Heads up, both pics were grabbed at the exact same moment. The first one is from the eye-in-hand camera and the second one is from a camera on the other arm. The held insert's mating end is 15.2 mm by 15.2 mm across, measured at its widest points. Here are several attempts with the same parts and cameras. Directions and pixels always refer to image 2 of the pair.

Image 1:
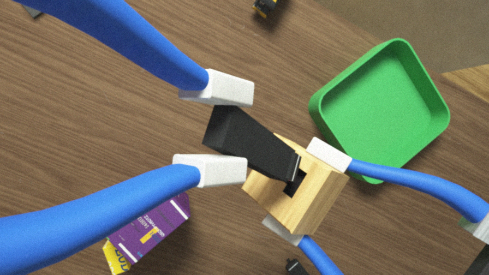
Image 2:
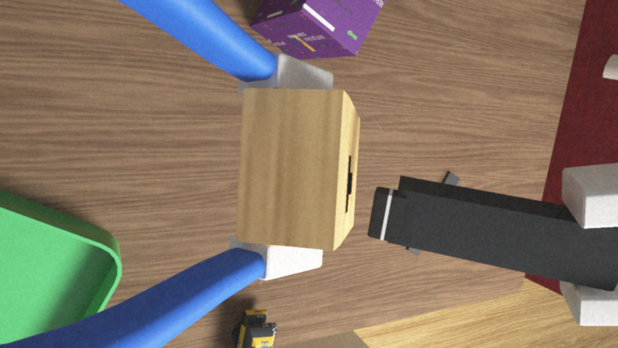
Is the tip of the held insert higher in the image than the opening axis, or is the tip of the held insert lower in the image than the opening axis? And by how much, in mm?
lower, 6.1 mm

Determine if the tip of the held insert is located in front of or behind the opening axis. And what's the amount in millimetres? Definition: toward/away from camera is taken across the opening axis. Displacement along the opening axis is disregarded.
behind, 0.2 mm

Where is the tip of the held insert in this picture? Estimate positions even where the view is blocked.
(373, 204)

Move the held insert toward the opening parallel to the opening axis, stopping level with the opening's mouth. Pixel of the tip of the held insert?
(348, 202)

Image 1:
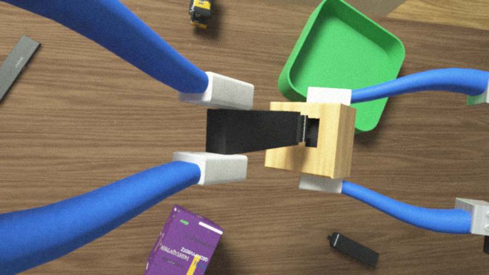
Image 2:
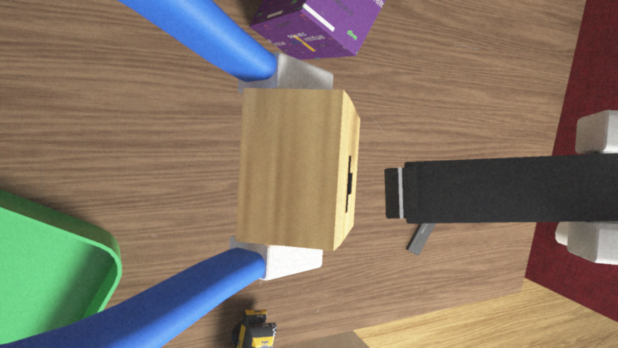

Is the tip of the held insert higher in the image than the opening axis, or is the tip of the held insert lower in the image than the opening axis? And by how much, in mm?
lower, 2.2 mm

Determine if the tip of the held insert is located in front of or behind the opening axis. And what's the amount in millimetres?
behind, 0.2 mm

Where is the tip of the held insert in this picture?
(385, 193)

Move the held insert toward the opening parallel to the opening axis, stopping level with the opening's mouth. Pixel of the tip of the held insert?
(349, 190)

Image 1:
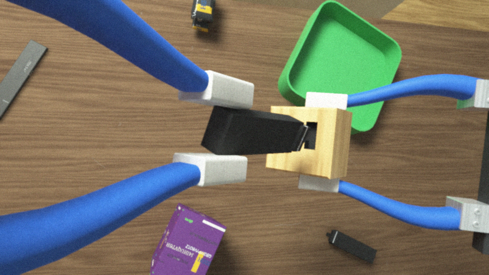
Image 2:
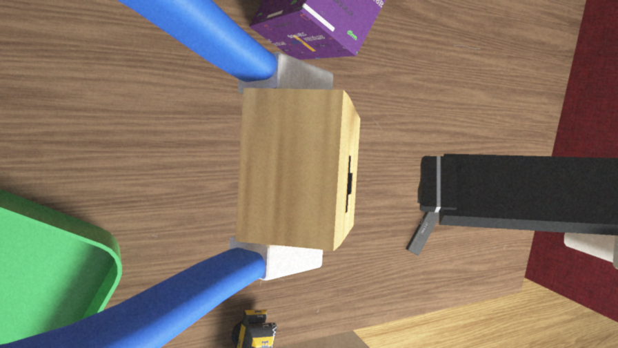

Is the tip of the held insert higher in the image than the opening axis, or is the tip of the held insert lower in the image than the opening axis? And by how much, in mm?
lower, 0.2 mm

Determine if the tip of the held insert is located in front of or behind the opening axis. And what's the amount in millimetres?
in front, 5.2 mm

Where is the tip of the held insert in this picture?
(419, 188)

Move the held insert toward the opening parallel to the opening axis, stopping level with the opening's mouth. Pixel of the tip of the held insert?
(348, 184)

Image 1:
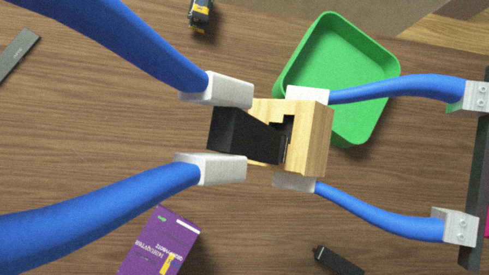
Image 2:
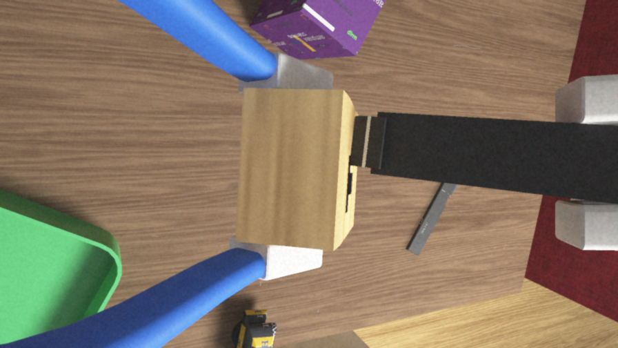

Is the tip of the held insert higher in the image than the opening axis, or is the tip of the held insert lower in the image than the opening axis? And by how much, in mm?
higher, 13.5 mm

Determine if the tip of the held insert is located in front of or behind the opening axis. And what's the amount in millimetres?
in front, 0.3 mm

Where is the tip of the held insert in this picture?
(359, 142)

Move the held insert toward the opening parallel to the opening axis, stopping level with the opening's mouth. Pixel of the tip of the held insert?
(352, 142)

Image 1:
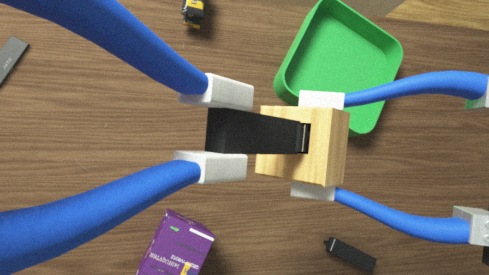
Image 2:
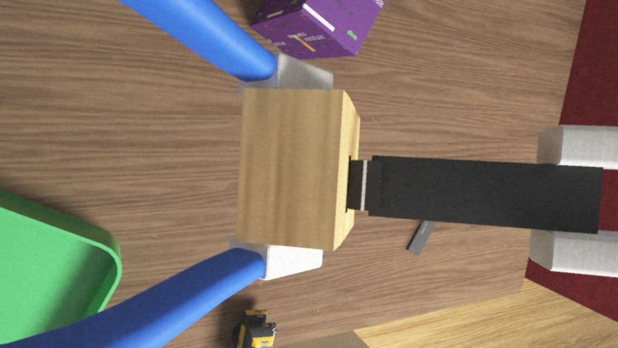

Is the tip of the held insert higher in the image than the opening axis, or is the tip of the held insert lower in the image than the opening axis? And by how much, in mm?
0.0 mm

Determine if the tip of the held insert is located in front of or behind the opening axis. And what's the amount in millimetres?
0.0 mm

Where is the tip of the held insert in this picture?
(350, 183)

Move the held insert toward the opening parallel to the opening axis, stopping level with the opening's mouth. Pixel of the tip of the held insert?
(349, 183)

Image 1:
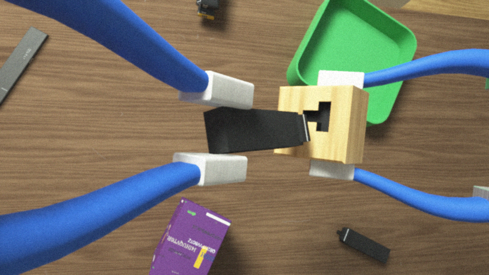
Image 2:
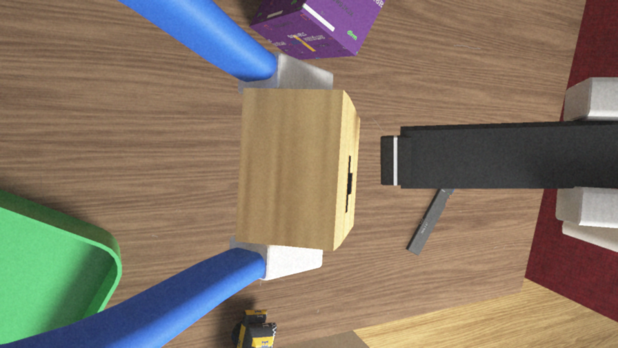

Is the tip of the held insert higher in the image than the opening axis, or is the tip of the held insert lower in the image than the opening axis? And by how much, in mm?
higher, 9.3 mm

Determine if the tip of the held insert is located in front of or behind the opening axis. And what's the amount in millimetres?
behind, 6.1 mm

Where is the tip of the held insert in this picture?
(380, 157)

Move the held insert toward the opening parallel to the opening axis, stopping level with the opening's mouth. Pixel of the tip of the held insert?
(353, 155)
